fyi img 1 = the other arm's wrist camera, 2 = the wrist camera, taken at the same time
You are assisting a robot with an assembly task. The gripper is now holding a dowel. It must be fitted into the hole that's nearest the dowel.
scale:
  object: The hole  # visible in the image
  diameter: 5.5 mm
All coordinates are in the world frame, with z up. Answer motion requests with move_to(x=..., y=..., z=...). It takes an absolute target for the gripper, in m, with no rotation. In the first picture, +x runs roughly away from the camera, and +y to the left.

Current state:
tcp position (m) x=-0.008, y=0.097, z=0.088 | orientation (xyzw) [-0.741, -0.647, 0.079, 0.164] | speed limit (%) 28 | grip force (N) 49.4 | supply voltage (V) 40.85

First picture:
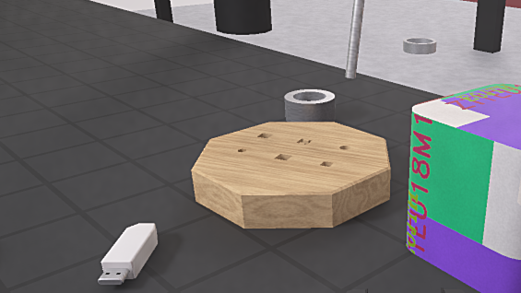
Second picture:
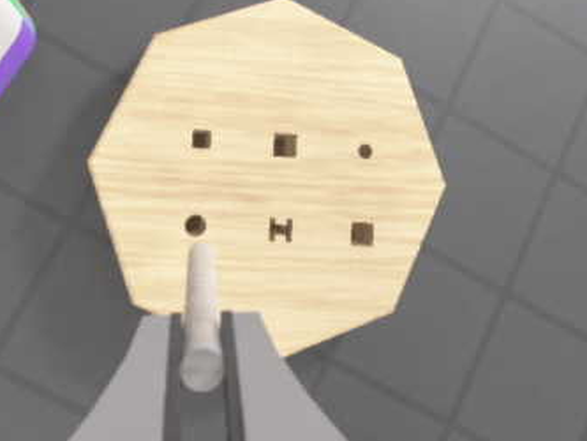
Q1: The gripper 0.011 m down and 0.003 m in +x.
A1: move_to(x=-0.005, y=0.097, z=0.077)
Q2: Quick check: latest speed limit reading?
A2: 28%
